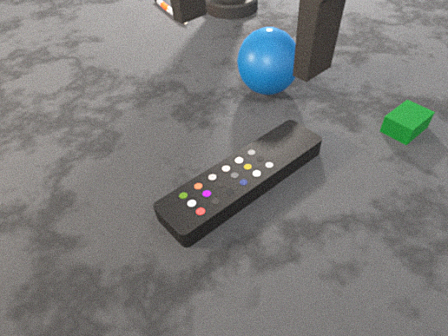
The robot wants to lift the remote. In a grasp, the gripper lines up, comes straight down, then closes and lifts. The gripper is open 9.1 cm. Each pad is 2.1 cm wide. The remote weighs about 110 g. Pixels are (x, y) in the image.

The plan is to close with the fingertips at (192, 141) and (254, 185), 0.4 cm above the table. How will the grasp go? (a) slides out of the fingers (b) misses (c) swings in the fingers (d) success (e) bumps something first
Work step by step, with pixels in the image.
Way in: a finger hits the remote at (270, 174).
Answer: e
